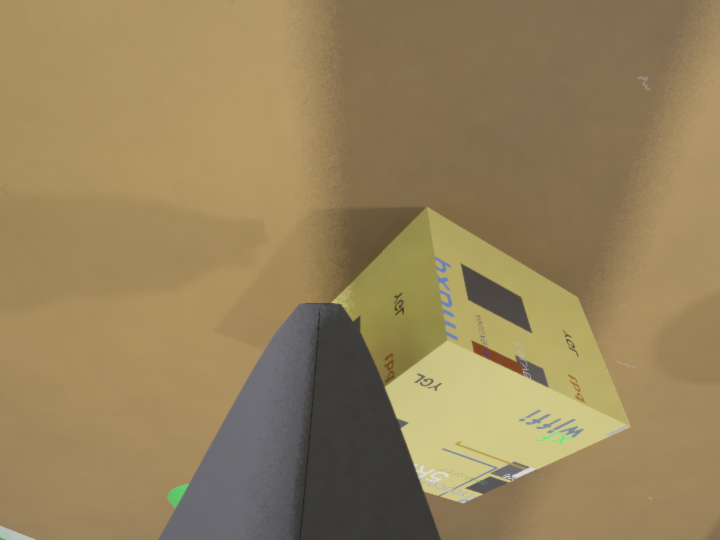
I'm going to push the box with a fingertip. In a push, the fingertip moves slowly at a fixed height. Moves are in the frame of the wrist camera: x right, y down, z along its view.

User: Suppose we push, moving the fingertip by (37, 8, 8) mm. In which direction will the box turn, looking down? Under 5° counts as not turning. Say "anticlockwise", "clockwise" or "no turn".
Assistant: clockwise

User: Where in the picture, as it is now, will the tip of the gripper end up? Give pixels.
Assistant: (452, 337)

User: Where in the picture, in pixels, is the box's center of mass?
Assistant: (446, 369)
